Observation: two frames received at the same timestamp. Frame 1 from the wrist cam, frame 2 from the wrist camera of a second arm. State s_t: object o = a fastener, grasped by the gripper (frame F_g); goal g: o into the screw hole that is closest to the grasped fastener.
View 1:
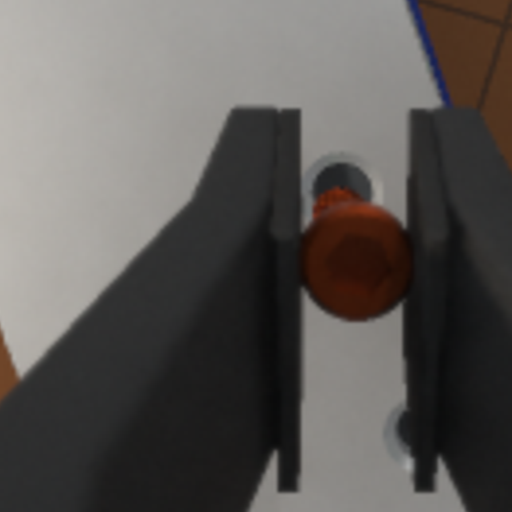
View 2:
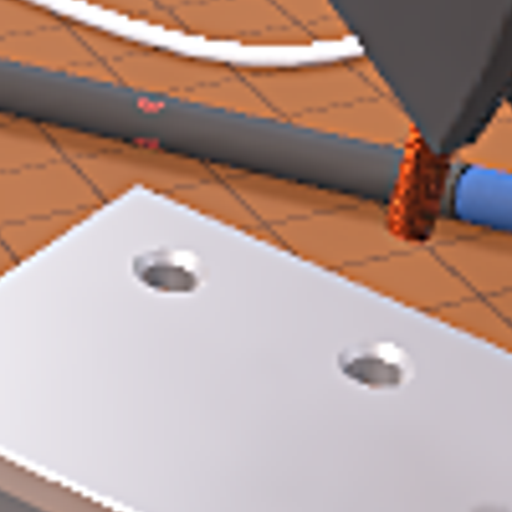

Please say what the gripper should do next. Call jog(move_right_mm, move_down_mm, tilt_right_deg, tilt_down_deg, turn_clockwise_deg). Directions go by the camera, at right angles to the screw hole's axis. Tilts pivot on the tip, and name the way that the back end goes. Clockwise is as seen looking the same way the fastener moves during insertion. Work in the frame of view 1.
jog(-1.2, -0.4, -6, 0, 0)
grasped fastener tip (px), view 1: (340, 215)
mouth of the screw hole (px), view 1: (341, 194)
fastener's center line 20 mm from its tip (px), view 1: (349, 239)
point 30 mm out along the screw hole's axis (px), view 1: (320, 222)
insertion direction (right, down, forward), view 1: [0.07, -0.14, 0.99]
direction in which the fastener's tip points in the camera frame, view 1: [-0.03, -0.15, 0.99]
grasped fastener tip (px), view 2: (408, 231)
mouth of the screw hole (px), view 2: (376, 364)
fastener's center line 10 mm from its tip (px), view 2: (427, 159)
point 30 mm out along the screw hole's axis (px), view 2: (411, 158)
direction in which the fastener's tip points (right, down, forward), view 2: [-0.28, 0.78, 0.56]
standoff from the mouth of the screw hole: 20 mm
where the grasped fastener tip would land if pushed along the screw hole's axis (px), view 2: (385, 363)
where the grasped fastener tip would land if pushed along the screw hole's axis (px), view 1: (351, 198)

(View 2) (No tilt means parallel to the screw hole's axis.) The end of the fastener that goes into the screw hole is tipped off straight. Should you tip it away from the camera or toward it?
away

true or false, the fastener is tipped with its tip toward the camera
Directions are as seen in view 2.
true
